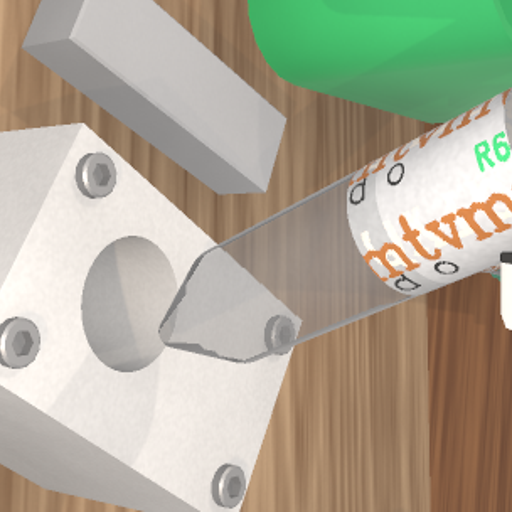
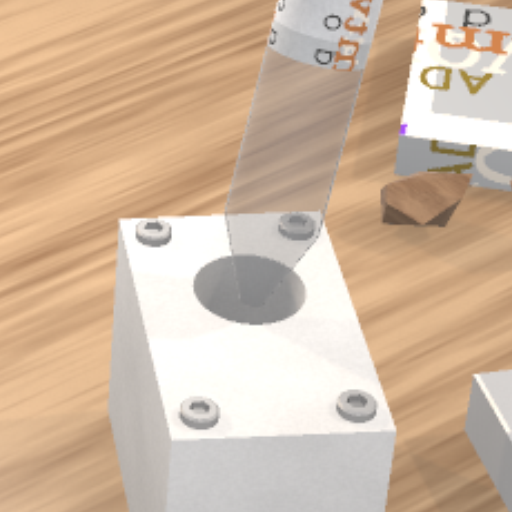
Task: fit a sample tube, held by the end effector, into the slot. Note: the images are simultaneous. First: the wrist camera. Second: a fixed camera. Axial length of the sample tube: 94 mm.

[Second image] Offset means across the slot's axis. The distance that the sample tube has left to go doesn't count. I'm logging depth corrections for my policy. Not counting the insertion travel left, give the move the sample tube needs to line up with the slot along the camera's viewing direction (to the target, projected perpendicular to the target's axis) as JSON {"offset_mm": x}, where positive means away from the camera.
{"offset_mm": 7}
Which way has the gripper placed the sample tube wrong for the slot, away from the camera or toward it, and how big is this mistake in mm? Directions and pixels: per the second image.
Toward the camera, 7 mm.
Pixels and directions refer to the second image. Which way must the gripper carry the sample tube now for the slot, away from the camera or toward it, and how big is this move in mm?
Away from the camera, 7 mm.
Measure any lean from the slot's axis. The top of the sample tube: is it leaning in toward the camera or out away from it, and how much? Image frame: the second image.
Out away from the camera, 18.8 degrees
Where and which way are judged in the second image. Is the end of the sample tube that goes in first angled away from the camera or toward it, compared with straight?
toward
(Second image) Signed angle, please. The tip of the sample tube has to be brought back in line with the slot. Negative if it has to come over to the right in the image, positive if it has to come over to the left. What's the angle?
-8.4°
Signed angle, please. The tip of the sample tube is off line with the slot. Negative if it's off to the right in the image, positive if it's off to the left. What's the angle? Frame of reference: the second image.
8.4°
